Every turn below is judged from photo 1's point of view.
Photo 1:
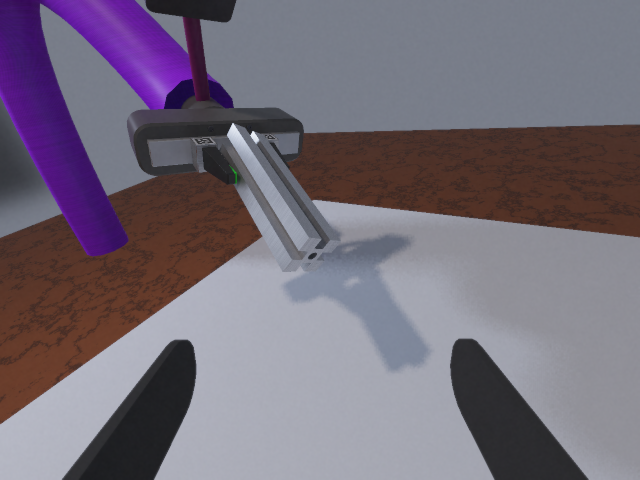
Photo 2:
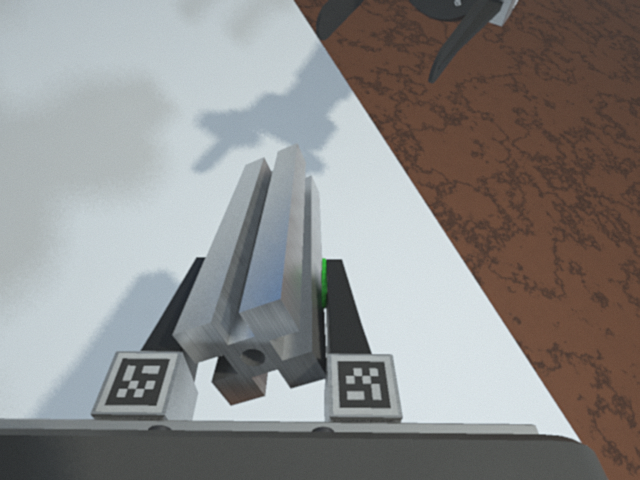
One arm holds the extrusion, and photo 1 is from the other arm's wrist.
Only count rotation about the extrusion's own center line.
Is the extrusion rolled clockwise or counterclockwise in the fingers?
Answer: Clockwise
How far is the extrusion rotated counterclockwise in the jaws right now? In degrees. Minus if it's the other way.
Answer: -24
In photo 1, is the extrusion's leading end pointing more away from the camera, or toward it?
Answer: Toward
